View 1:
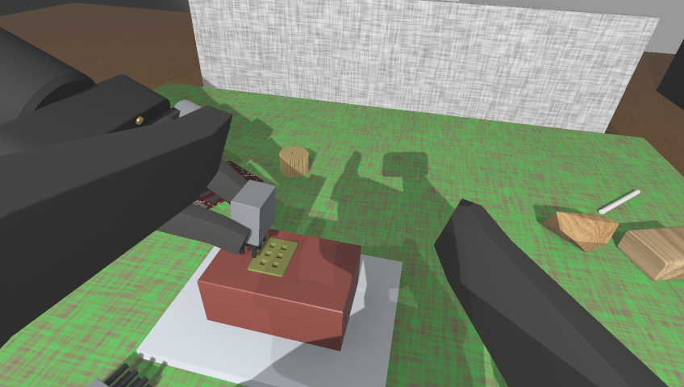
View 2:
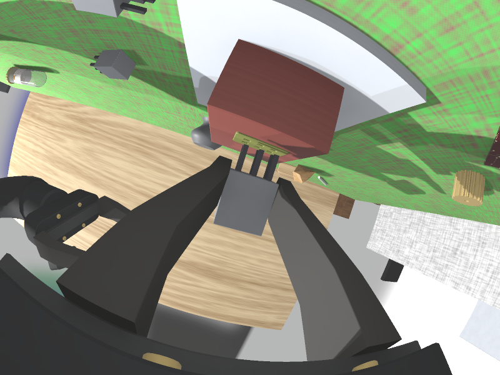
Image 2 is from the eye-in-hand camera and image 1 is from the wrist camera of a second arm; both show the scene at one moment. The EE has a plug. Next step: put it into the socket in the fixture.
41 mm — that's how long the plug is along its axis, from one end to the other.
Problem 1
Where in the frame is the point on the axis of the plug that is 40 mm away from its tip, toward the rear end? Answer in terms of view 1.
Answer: [254, 195]
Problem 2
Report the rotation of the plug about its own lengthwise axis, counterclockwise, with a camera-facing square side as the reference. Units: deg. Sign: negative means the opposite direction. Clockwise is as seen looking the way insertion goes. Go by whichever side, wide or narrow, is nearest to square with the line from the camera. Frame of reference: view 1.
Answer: -23
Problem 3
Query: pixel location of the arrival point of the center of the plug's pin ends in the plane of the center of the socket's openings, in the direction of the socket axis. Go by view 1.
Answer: [254, 251]
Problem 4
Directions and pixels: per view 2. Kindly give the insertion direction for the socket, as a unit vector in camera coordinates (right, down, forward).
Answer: [0.33, -0.94, 0.00]
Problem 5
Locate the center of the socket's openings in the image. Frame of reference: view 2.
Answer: [258, 146]
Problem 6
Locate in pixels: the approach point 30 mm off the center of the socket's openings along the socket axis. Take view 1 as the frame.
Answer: [270, 218]
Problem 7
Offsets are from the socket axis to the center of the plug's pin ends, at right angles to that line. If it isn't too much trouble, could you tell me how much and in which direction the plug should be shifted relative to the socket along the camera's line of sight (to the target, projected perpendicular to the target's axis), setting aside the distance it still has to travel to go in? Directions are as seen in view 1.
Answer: 5.5 mm toward the camera
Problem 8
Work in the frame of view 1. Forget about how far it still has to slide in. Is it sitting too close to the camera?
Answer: No
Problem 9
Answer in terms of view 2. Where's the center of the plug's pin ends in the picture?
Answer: [260, 150]
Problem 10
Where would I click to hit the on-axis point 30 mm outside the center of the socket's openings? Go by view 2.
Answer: [241, 195]
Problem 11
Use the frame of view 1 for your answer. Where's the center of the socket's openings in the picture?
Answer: [273, 254]
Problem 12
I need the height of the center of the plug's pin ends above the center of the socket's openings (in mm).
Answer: 4.4 mm
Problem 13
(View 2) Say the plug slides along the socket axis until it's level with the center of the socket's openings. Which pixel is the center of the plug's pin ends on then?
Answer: [263, 142]
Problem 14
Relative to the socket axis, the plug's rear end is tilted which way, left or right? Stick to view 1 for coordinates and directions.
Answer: right
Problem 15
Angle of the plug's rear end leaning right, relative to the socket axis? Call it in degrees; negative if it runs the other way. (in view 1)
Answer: 6
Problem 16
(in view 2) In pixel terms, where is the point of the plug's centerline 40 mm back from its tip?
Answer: [237, 222]
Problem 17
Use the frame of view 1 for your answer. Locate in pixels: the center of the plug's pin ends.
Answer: [253, 246]
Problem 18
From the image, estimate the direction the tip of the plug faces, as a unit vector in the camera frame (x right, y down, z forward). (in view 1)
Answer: [-0.14, 0.82, 0.55]
